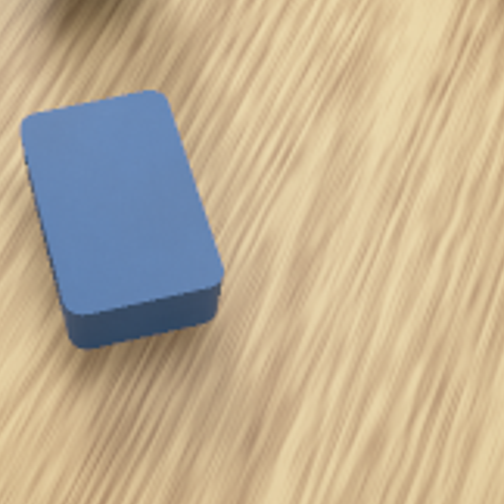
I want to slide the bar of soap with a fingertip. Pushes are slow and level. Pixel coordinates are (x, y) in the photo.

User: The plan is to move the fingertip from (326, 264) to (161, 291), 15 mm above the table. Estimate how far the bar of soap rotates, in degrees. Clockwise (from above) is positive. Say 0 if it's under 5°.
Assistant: 26
